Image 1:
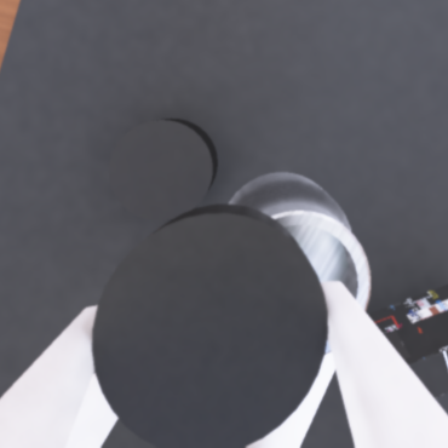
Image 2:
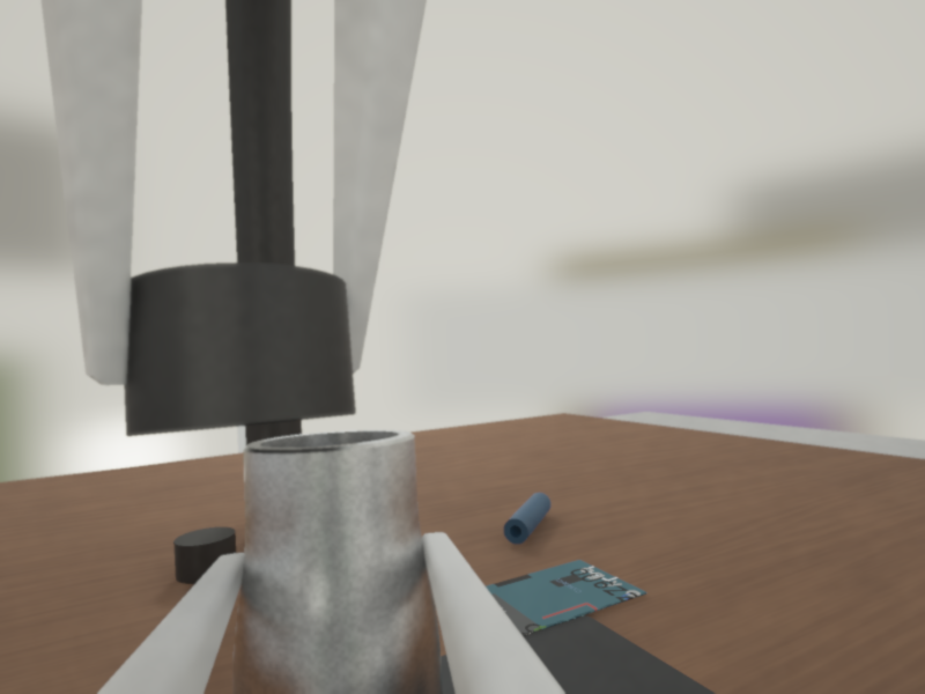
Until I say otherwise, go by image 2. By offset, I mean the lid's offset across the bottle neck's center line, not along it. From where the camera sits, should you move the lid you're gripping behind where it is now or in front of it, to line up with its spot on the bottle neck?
Behind
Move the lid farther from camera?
Yes
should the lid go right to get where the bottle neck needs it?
yes
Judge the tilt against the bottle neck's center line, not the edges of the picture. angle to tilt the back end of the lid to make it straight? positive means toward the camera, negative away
+3.6°
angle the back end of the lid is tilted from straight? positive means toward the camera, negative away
-3.6°
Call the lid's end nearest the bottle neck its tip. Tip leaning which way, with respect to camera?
Toward the camera.
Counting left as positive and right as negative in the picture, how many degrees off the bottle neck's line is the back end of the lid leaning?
1.7°
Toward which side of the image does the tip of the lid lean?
Right
